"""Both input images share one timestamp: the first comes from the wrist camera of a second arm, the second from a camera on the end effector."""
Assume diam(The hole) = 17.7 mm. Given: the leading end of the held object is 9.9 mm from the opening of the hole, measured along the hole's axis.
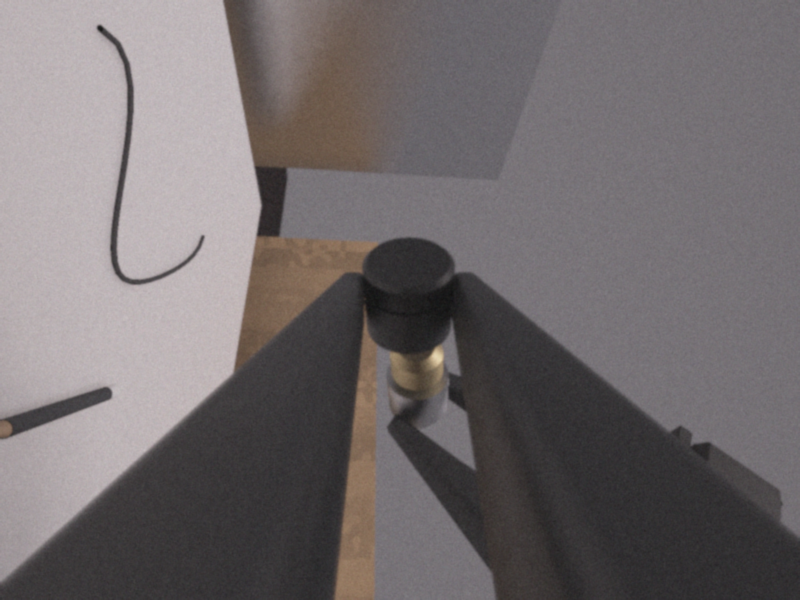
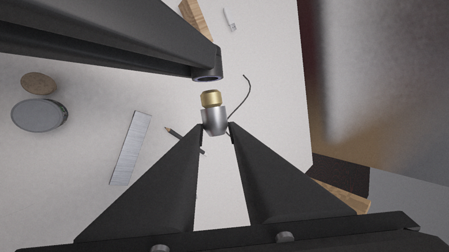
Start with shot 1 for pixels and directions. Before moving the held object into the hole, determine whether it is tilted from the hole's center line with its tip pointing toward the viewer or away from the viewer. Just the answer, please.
Toward

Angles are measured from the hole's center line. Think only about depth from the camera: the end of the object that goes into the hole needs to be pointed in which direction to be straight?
Away from the camera
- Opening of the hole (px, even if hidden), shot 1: (408, 323)
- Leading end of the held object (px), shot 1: (416, 346)
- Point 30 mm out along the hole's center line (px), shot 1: (409, 386)
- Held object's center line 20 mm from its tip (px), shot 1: (417, 384)
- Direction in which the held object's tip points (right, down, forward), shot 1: [-0.05, -0.72, -0.69]
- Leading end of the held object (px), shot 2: (209, 90)
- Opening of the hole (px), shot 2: (207, 79)
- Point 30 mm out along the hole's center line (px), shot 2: (211, 115)
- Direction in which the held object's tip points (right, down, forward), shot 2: [-0.16, -0.98, -0.10]
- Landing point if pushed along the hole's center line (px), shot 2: (208, 78)
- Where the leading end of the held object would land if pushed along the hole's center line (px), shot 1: (416, 324)
